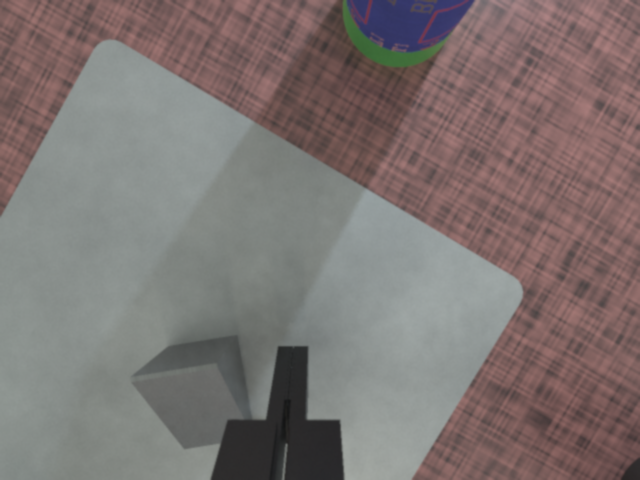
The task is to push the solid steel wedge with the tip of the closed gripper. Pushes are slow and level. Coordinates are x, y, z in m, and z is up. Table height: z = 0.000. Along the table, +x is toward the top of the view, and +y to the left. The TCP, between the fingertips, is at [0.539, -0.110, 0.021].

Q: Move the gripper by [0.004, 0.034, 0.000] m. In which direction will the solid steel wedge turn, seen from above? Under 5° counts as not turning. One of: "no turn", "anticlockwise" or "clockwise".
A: anticlockwise

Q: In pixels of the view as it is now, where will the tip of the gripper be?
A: [215, 357]

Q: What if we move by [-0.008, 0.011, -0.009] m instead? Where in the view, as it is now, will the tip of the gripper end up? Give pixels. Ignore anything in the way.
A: [271, 374]

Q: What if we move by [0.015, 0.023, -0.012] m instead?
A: [245, 325]

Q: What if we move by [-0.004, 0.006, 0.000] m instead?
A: [280, 375]
